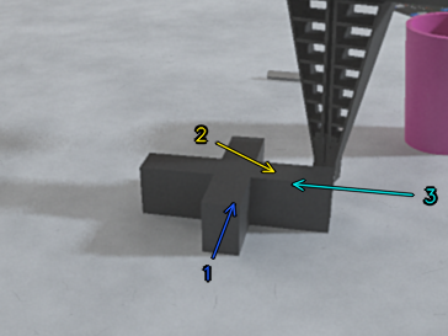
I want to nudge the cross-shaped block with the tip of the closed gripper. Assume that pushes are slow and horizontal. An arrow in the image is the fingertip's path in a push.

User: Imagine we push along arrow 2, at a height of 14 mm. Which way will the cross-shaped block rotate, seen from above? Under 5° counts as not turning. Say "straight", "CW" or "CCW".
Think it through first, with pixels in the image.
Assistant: The push goes from (217, 143) to (273, 171).
In the image, it goes mostly right.
The center of mass is at (235, 191).
The push's line passes above the center of mass.
Pushing right, above the center of mass, turns it clockwise.
Answer: CW
